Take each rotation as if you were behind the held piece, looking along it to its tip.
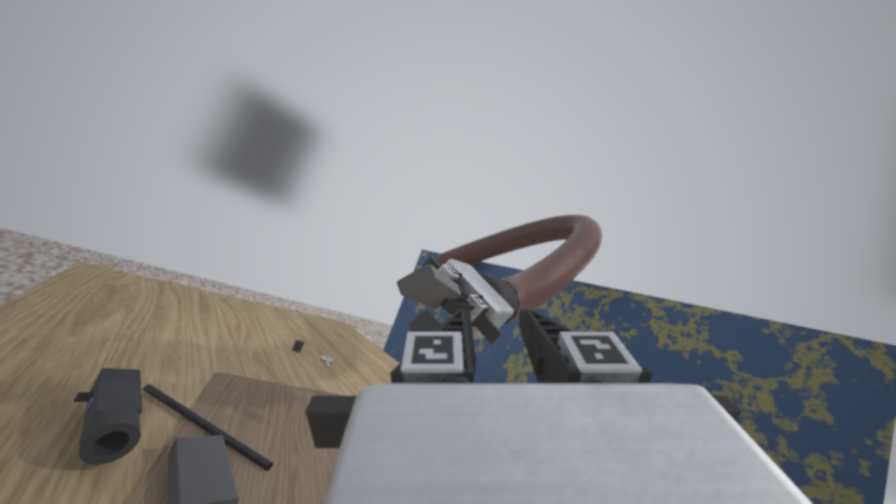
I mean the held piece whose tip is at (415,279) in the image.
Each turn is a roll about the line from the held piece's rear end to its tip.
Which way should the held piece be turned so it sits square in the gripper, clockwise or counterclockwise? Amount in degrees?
clockwise, 16.9 degrees
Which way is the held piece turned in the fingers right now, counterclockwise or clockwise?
counterclockwise
